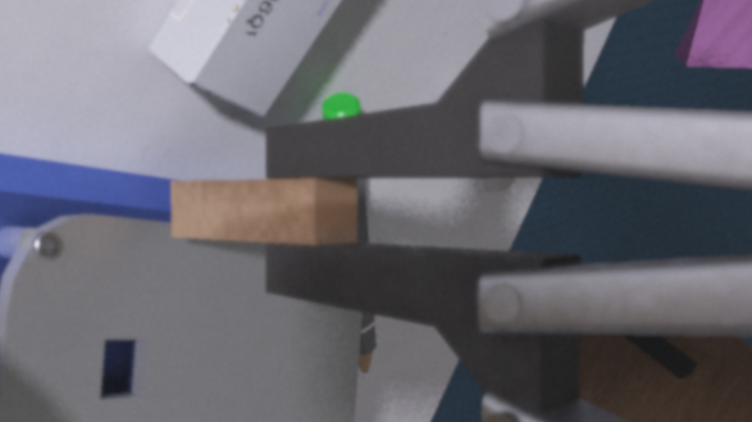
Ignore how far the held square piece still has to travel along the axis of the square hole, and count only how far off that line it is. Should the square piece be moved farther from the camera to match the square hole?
No
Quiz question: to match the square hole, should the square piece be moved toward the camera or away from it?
Toward it
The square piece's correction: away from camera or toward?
Toward the camera.
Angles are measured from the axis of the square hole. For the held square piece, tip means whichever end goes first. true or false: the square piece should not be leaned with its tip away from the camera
true
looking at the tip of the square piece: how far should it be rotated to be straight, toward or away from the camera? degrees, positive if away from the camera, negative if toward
-2°
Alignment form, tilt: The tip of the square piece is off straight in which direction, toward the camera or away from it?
The tip is off straight by 2° away from the camera.
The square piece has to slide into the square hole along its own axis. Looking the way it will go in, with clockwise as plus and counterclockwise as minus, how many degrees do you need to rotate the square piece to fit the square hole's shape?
+6°
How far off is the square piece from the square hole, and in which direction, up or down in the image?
27.8 mm up
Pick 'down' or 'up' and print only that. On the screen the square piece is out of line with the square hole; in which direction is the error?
up
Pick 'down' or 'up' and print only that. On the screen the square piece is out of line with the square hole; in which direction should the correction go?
down
